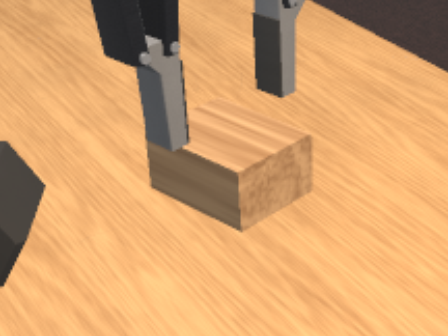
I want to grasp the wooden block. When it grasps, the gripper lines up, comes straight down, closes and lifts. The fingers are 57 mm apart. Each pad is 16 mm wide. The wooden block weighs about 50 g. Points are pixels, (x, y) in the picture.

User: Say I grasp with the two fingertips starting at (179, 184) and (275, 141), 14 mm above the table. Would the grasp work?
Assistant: Yes
